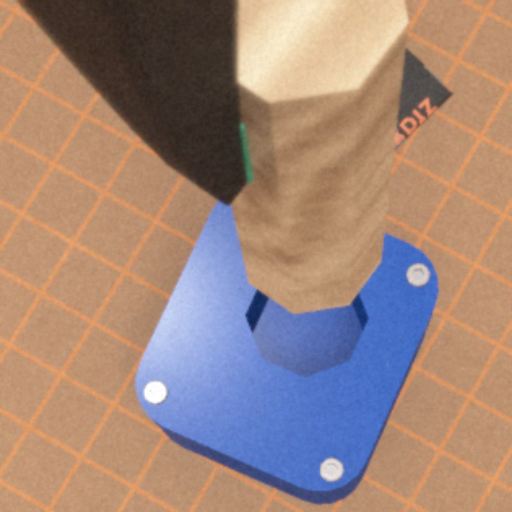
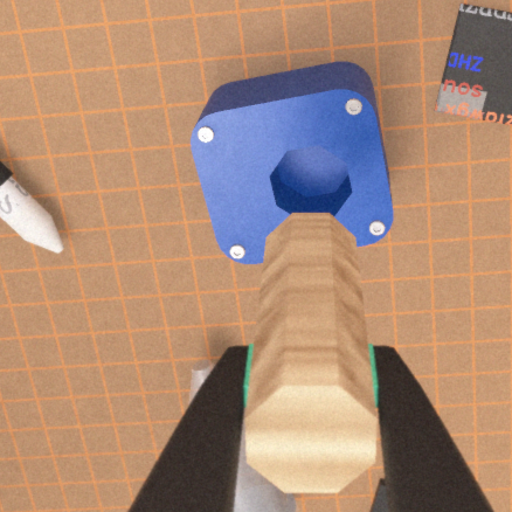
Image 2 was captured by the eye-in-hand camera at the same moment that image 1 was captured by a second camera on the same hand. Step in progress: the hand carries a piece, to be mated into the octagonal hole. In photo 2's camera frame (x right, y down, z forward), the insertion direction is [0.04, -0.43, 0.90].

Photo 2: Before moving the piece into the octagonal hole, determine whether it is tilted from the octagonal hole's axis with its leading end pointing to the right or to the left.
left
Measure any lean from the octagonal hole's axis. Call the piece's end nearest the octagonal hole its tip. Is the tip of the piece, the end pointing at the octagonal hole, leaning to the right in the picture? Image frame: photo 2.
No
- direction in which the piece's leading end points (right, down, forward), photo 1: [0.00, 0.19, 0.98]
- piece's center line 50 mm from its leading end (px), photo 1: (302, 104)
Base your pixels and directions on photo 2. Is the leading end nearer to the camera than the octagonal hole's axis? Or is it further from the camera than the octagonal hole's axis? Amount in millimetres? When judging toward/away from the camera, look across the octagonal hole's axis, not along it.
further, 0.4 mm
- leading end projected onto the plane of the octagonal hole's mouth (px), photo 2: (317, 186)
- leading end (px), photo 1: (310, 246)
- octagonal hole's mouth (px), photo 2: (310, 184)
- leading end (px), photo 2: (310, 254)
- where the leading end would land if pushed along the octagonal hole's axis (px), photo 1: (314, 311)
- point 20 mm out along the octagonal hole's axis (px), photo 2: (307, 212)
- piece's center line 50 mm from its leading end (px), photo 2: (310, 364)
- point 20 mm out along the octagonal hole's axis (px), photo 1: (304, 290)
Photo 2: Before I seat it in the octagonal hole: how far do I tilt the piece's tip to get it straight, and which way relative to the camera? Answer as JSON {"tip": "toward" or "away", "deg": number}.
{"tip": "toward", "deg": 2}
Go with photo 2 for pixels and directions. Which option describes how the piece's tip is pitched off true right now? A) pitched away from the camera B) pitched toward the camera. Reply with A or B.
A
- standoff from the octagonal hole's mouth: 43.6 mm
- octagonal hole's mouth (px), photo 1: (306, 316)
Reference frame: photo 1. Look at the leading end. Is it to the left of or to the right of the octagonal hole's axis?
right
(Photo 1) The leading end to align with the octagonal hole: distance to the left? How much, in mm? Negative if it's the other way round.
+1.5
